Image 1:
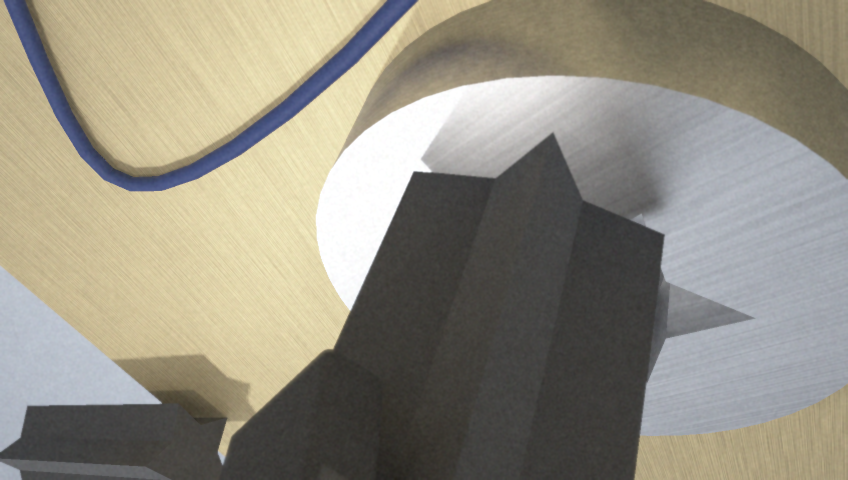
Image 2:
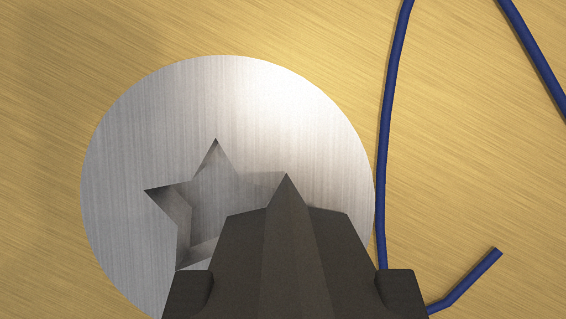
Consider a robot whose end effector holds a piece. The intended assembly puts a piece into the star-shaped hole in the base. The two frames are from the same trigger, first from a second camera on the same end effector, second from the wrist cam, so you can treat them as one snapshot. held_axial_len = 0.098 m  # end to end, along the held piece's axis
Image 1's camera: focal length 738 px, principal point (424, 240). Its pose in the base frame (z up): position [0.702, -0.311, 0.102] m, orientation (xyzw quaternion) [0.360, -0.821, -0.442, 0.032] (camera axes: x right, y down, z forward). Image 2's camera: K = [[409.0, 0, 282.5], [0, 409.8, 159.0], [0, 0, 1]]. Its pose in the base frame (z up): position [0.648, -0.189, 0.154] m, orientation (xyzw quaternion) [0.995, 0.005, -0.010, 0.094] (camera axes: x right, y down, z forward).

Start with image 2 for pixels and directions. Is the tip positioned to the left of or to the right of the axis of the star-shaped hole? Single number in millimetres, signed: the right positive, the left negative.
24.3
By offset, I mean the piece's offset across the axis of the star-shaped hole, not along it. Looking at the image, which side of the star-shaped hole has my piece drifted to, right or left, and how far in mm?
Right, 24.3 mm
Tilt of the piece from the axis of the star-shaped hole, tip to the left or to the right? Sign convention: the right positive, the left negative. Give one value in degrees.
-2
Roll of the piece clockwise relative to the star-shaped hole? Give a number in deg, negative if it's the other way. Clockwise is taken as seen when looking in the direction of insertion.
-1
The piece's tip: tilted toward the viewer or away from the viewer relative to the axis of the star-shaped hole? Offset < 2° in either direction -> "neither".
neither
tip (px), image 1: (529, 228)
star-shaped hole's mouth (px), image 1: (598, 306)
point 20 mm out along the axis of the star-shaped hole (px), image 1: (583, 404)
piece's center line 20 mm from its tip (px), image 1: (500, 328)
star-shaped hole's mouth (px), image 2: (217, 214)
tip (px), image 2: (287, 233)
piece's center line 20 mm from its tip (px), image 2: (289, 259)
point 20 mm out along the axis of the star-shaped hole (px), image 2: (205, 236)
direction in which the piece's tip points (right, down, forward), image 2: [-0.02, -0.19, 0.98]
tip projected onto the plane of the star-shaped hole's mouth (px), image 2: (287, 231)
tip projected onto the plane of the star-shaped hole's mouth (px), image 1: (531, 219)
